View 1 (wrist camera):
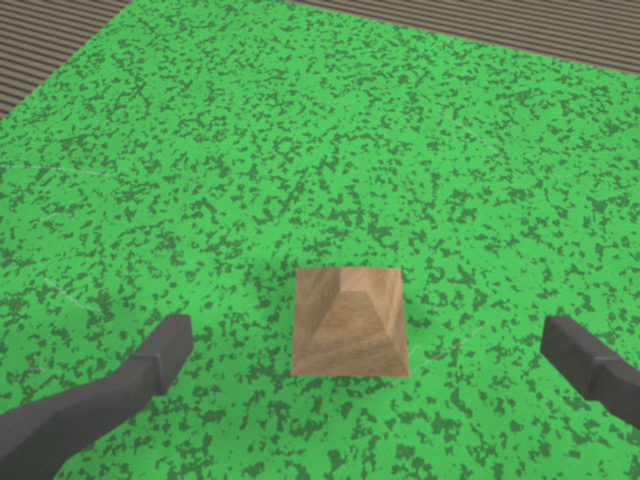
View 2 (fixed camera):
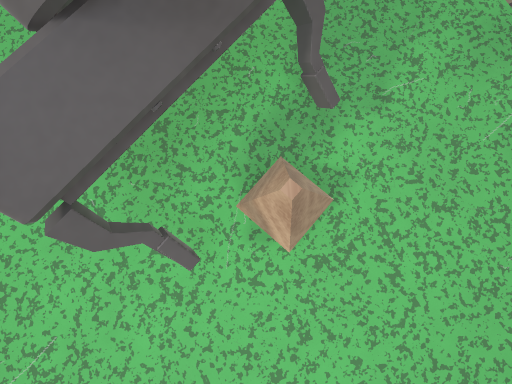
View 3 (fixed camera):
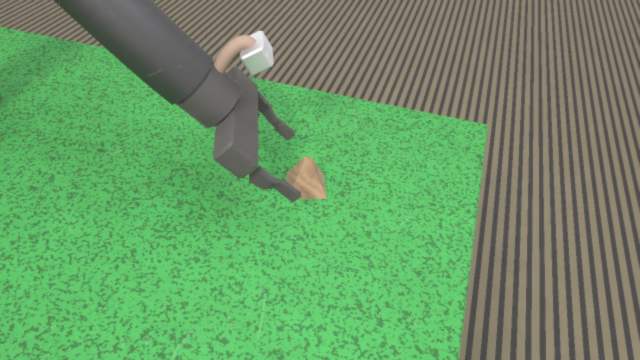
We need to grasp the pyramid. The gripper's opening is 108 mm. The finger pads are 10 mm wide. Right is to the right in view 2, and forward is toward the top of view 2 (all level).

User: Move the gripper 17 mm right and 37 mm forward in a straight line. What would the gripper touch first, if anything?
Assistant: Nothing
